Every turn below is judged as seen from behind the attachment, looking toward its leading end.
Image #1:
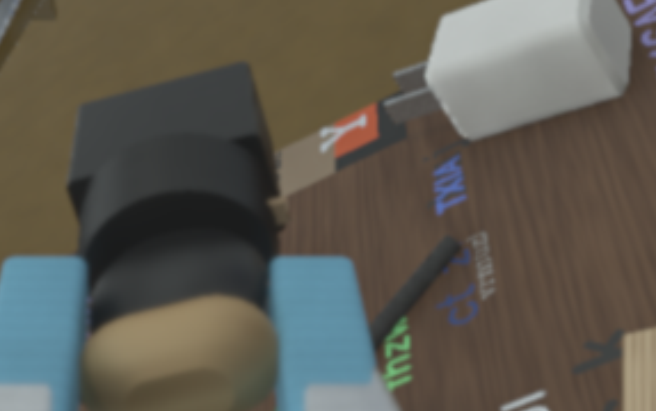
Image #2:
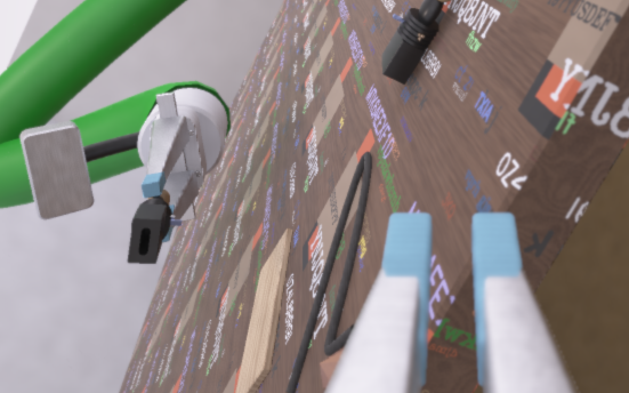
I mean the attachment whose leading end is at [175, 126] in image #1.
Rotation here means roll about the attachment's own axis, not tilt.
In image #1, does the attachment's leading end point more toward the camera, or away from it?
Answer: Away

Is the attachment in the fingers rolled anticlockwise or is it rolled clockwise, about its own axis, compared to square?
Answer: Anticlockwise

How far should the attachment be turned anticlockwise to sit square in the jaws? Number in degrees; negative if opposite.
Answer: -16
